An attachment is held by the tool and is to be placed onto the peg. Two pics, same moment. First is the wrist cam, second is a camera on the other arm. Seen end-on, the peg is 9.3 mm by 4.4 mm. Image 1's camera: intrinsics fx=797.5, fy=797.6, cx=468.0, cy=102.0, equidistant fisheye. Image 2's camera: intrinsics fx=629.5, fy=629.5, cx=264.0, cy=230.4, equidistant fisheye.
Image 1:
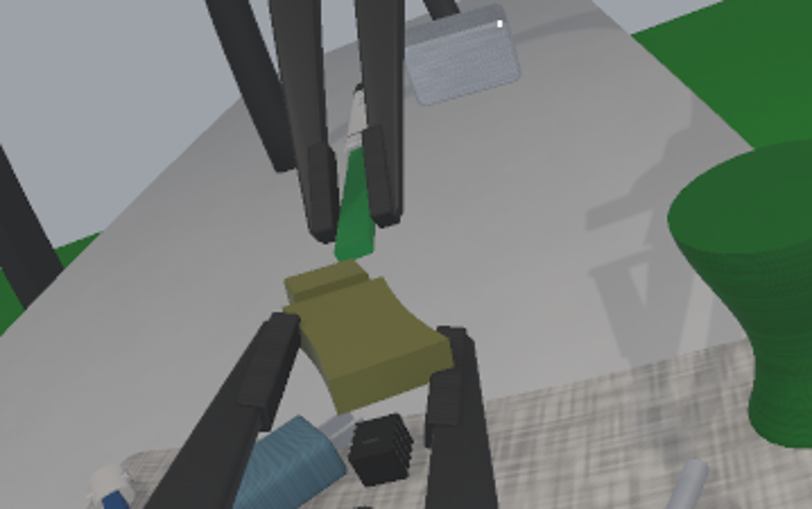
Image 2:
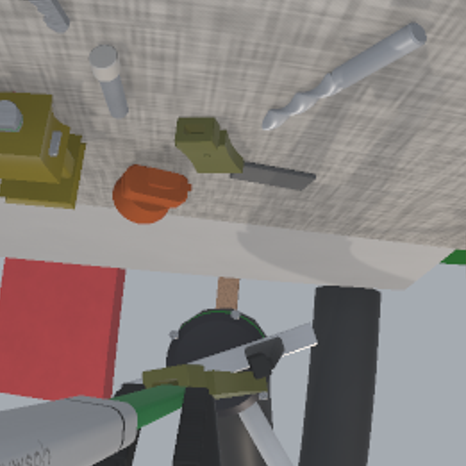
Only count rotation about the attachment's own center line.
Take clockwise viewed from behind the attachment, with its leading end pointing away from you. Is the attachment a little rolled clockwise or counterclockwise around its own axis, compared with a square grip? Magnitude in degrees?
Counterclockwise, 13 deg
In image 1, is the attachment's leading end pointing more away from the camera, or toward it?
Away
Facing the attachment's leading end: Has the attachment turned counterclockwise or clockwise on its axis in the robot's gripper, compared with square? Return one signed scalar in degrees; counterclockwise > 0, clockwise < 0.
-13
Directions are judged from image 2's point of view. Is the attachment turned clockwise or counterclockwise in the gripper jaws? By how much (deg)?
Clockwise, 13 deg
